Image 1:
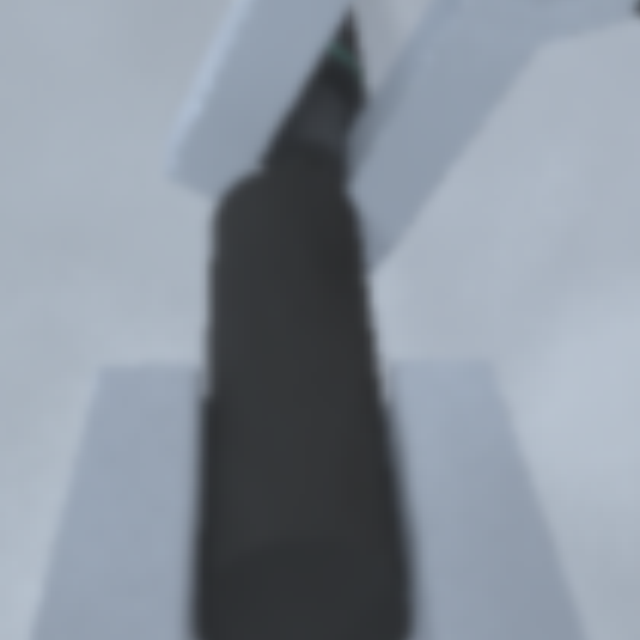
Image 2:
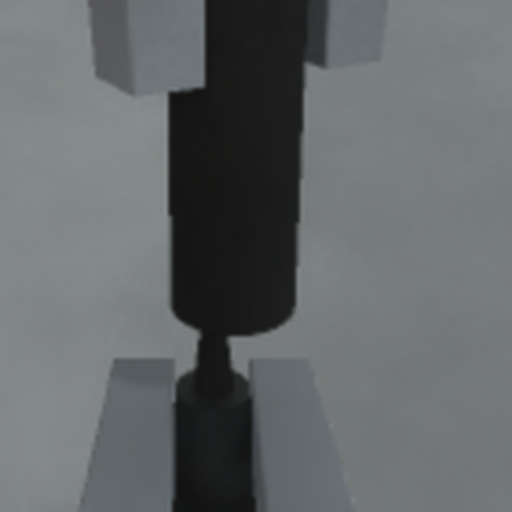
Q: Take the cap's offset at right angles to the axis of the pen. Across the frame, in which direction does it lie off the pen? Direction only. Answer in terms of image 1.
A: left
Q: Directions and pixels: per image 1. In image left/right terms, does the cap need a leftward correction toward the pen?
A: No
